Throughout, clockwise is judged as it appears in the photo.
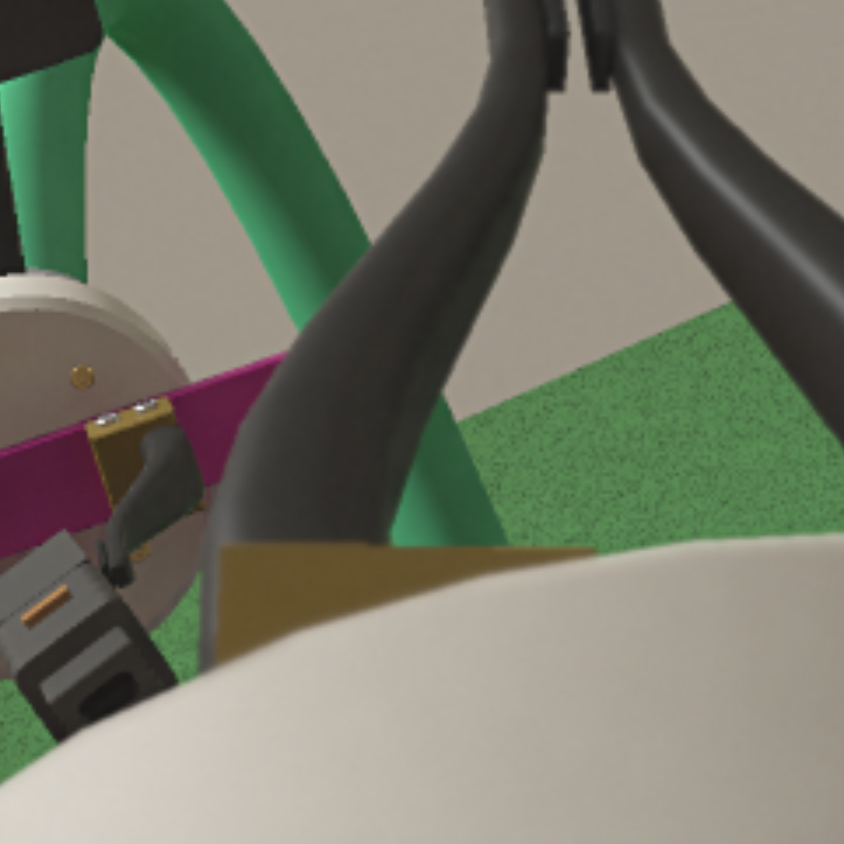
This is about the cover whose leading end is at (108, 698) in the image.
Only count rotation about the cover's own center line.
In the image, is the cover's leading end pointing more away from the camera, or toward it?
toward
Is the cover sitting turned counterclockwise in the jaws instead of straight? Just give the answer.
yes
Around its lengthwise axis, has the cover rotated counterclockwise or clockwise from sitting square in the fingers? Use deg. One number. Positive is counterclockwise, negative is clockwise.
17
